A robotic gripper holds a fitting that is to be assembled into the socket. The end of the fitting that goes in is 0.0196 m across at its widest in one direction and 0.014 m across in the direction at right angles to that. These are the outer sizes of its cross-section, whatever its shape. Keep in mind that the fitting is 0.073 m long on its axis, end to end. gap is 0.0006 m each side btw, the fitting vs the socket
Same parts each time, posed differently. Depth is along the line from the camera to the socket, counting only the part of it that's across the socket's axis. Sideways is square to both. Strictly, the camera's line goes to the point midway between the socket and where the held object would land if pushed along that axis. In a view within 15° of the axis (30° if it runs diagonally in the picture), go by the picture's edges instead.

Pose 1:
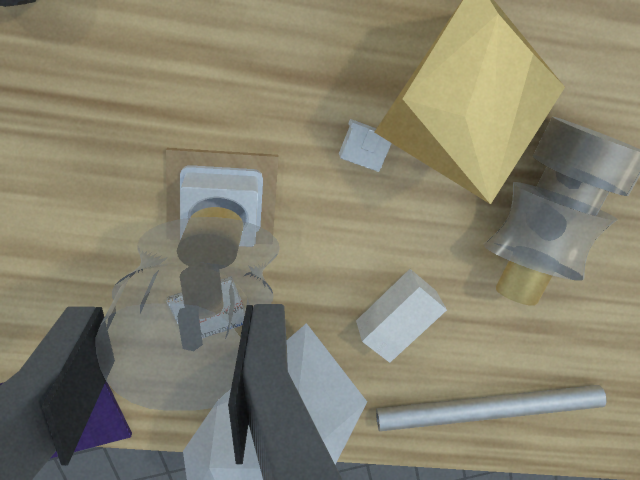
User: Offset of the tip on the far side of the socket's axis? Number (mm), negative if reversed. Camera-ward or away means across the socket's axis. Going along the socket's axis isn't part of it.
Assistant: -1.8
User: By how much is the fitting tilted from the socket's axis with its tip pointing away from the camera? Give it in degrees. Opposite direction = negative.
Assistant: -7
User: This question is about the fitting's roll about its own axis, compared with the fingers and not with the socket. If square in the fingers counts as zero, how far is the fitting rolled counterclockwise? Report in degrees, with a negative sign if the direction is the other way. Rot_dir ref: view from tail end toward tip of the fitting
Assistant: 0
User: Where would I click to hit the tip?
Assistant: (216, 223)
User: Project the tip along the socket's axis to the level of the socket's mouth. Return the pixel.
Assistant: (217, 213)

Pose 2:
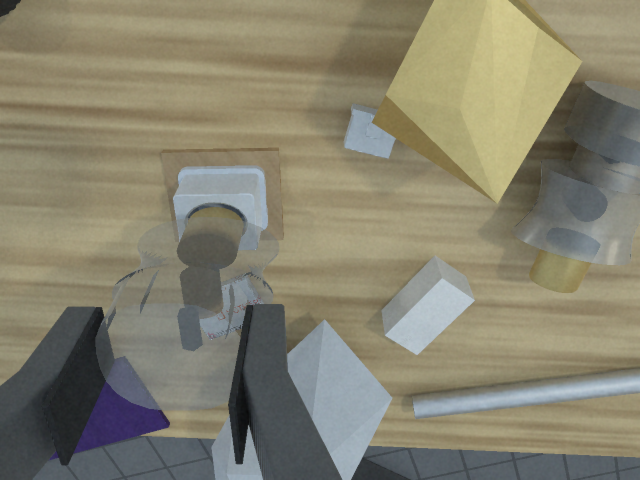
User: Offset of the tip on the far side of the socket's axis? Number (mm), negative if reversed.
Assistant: 0.0
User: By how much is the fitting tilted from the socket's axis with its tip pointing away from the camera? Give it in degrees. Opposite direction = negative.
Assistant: 0
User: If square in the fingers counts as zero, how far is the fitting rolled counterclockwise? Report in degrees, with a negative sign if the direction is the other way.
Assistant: 0
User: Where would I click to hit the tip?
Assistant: (216, 223)
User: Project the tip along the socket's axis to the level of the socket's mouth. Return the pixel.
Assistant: (216, 223)

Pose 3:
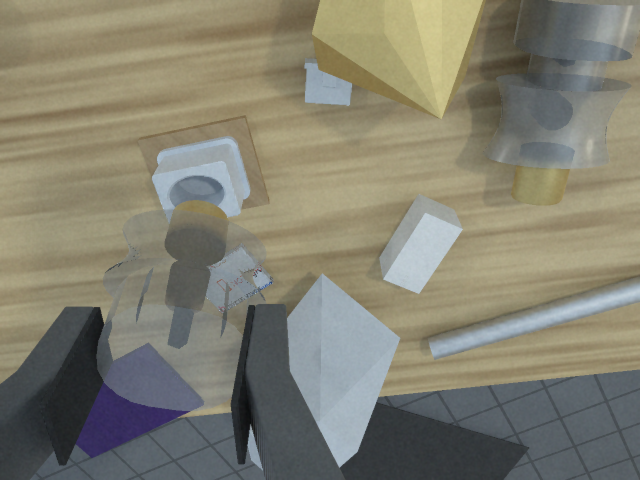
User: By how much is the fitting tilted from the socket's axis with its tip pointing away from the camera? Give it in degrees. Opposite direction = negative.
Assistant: 0
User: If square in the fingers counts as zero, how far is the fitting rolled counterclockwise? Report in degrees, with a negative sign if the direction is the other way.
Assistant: -17
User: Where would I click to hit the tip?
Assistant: (200, 217)
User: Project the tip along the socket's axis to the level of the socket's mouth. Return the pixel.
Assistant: (207, 198)

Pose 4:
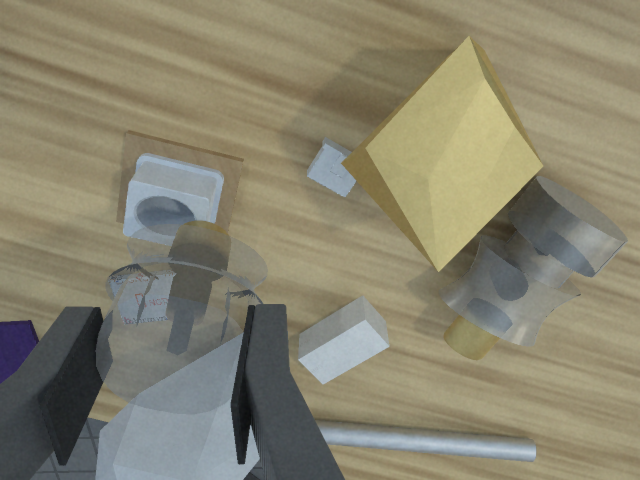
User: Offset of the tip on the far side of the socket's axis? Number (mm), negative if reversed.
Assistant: 1.2
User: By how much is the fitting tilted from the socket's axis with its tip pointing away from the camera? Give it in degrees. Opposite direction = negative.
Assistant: 6
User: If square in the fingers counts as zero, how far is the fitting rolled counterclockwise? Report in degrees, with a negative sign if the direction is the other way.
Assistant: -18
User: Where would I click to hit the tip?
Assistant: (204, 238)
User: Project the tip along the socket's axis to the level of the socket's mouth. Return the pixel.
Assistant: (204, 236)

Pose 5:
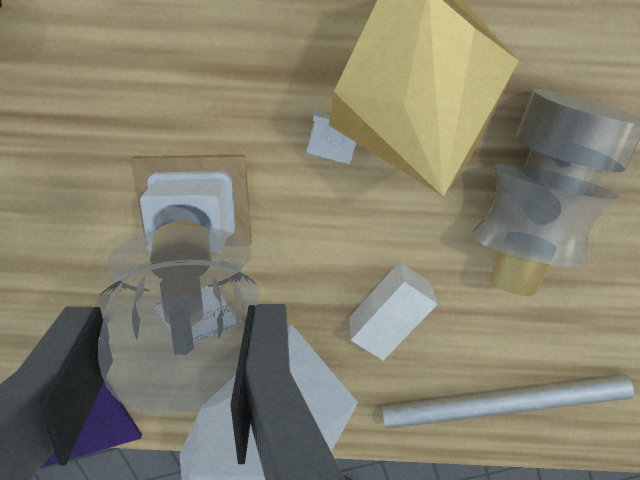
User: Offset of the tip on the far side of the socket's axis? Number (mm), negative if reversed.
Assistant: 0.9
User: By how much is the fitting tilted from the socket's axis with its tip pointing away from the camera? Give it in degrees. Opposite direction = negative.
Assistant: 6
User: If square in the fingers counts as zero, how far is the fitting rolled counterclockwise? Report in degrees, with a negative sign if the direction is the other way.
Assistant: 0
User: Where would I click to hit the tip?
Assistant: (181, 237)
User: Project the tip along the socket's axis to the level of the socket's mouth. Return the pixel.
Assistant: (185, 229)

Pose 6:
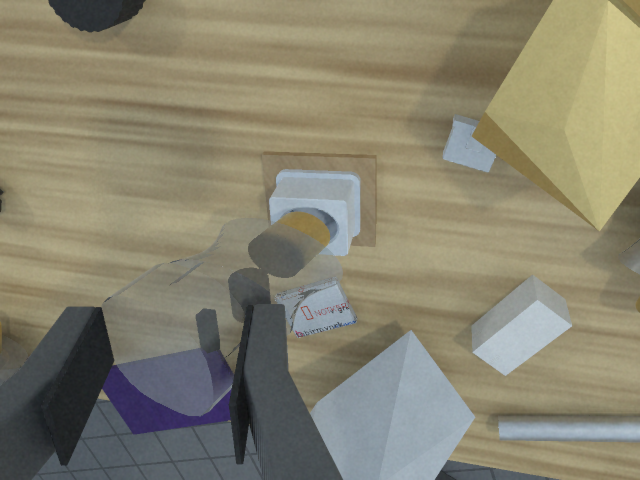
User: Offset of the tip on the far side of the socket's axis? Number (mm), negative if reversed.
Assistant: -5.8
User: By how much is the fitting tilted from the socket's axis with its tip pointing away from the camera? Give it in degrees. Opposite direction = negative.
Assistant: -9
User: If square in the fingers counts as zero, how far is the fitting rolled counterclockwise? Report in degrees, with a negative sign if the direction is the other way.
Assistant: 0
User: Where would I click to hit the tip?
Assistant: (306, 229)
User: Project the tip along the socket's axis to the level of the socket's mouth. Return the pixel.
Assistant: (313, 214)

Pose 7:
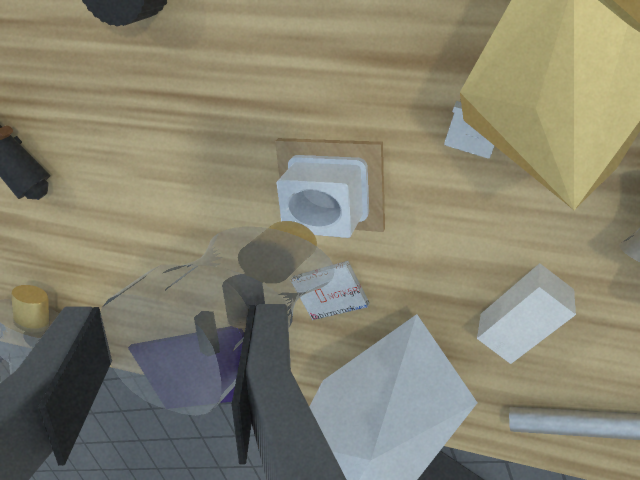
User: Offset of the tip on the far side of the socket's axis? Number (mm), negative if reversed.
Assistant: 0.0
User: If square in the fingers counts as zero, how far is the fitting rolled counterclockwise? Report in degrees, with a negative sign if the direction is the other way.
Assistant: 3
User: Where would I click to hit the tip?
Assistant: (292, 238)
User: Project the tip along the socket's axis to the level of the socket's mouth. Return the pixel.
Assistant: (313, 209)

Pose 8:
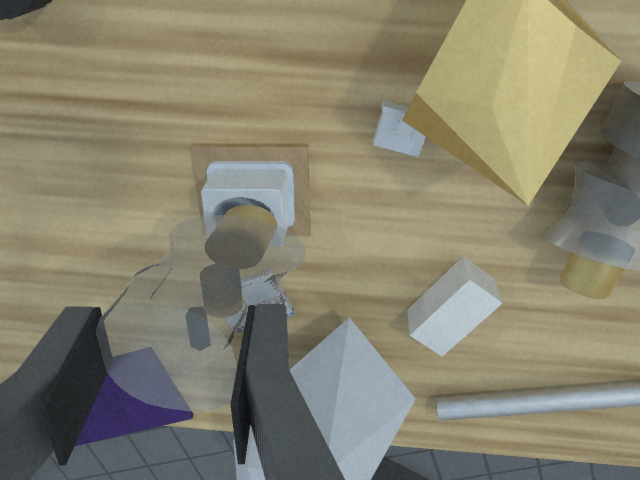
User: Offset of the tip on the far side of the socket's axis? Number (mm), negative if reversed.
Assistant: -1.2
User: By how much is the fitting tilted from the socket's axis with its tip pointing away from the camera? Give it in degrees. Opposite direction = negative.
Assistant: -4
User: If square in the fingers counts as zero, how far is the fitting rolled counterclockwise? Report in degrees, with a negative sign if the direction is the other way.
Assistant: 0
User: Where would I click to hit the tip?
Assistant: (251, 221)
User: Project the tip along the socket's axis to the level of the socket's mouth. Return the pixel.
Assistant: (252, 218)
